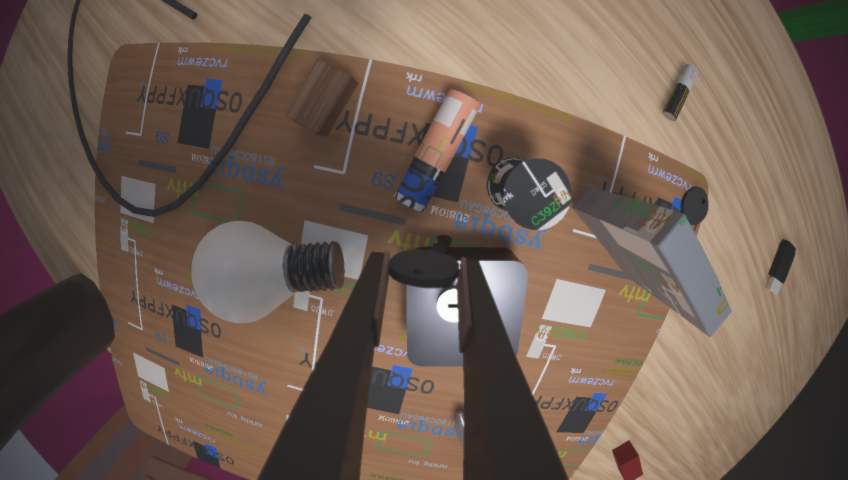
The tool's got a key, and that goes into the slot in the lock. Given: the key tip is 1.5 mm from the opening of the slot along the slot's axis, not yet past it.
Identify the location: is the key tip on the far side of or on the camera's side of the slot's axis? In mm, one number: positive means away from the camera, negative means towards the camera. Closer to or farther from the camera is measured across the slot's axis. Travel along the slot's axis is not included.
-37.2
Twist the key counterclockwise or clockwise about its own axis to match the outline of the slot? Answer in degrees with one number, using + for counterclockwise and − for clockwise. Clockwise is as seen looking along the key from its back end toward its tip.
4
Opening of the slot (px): (455, 305)
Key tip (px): (445, 237)
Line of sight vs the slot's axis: 26 deg
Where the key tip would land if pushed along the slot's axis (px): (445, 236)
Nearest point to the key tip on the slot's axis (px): (455, 307)
